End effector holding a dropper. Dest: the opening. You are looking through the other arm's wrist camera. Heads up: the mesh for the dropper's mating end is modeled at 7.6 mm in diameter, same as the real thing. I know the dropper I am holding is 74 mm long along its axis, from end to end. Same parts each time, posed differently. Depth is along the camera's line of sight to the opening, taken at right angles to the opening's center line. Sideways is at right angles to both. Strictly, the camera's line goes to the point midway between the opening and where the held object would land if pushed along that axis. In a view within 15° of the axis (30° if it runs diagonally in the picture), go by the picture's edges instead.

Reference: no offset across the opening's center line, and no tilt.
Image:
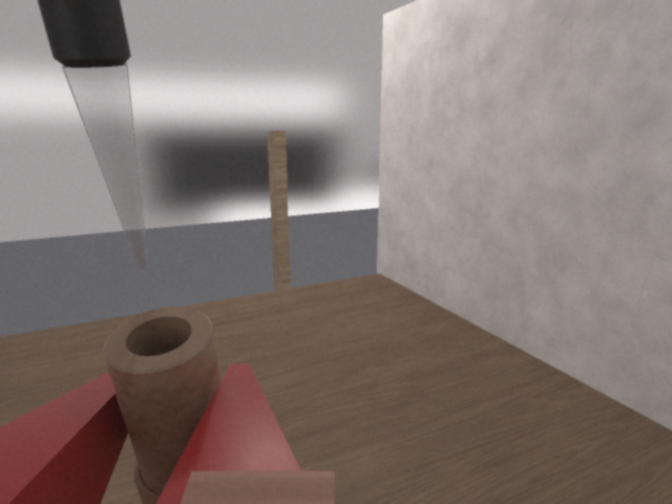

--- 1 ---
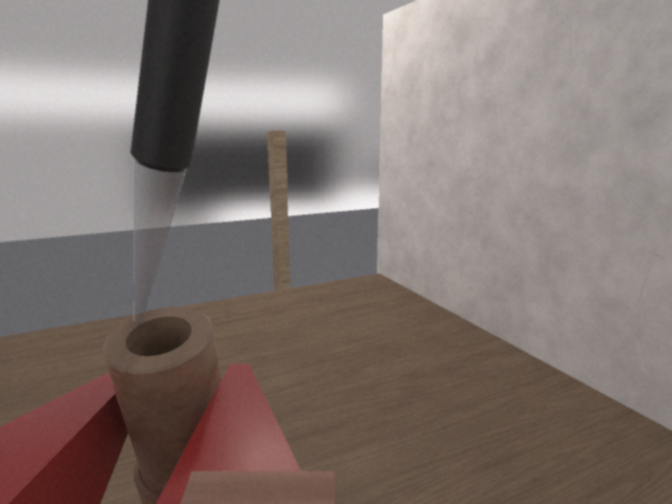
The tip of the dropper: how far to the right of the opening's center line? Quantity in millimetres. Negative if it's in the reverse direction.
-2.8
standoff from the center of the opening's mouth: 0.4 mm

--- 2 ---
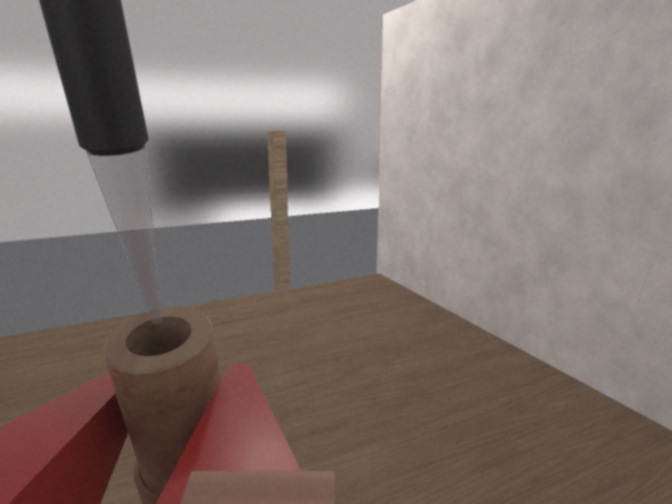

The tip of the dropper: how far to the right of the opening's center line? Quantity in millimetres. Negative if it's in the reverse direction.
+0.2
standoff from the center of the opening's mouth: 2.8 mm

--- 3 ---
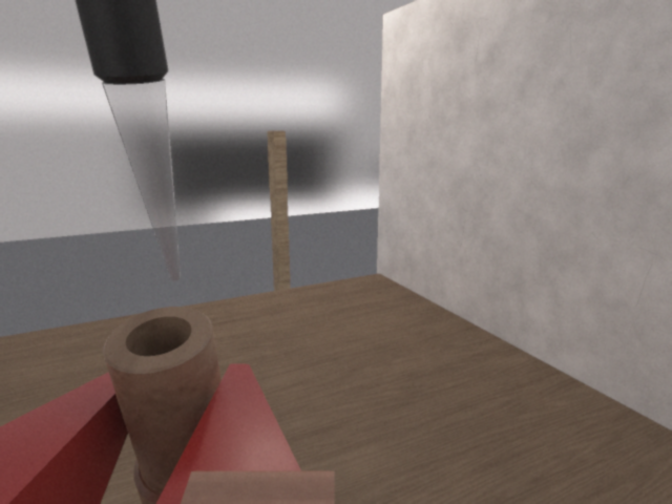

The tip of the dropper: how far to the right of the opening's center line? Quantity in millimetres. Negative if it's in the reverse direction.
+4.4
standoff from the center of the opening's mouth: 11.8 mm

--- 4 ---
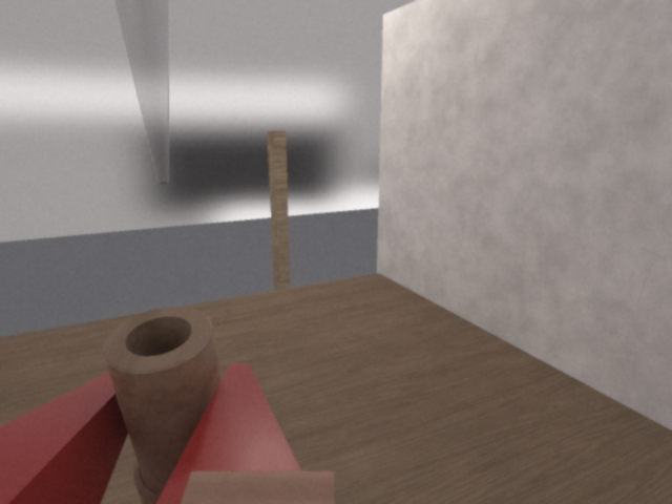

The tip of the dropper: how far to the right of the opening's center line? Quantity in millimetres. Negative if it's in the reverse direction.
+5.3
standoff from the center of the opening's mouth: 27.2 mm

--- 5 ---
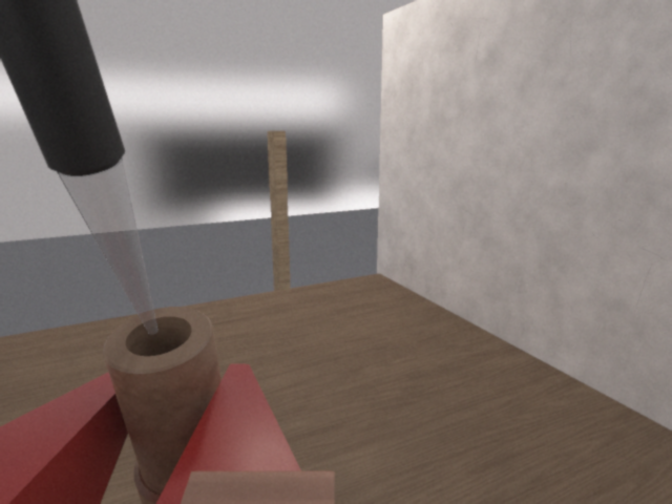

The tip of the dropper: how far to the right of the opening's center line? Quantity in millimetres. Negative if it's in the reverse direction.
-0.8
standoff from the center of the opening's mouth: 3.0 mm
